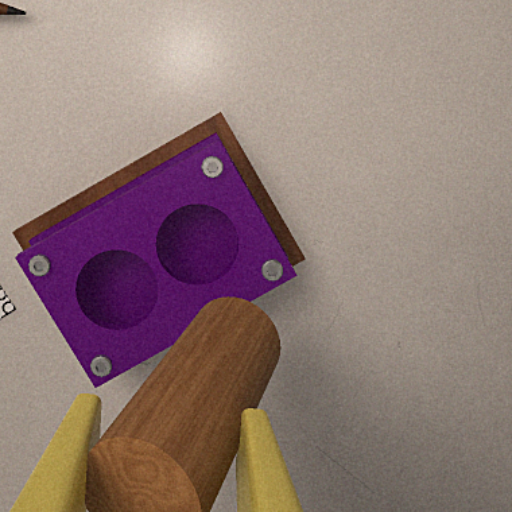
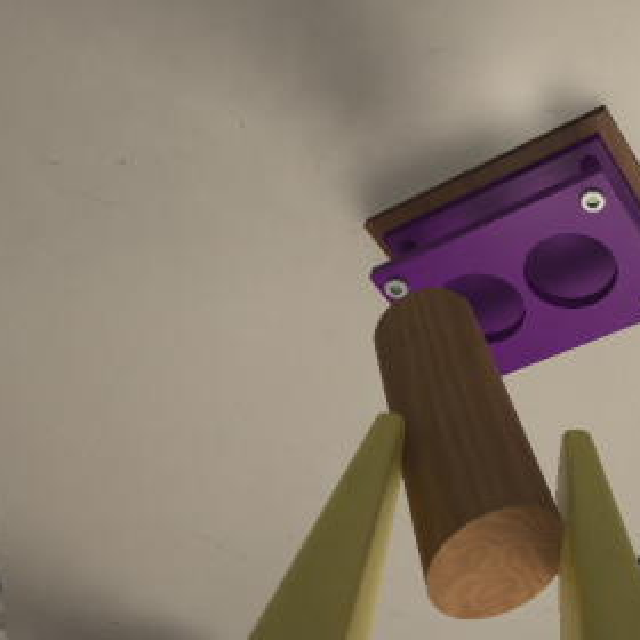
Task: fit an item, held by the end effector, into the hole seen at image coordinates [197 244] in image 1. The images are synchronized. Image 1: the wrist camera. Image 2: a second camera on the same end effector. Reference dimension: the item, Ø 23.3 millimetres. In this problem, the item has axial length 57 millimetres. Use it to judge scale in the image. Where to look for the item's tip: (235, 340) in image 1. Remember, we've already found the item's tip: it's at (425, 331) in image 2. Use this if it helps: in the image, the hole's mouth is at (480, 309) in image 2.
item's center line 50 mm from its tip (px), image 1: (156, 471)
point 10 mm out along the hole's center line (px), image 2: (476, 336)
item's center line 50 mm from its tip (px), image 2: (486, 523)
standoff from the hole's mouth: 27 mm
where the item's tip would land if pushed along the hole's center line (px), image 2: (442, 257)
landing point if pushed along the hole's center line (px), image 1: (229, 300)
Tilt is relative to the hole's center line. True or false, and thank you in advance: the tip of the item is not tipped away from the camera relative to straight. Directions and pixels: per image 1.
True
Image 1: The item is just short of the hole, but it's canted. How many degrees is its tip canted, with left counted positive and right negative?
-22°
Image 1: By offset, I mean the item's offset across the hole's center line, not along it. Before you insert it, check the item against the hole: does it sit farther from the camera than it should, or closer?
Farther
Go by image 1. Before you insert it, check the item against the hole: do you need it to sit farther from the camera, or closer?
Closer
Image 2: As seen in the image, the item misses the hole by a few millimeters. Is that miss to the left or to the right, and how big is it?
To the left, 12 mm
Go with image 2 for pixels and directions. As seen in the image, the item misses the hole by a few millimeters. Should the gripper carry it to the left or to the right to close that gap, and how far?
To the right, 12 mm
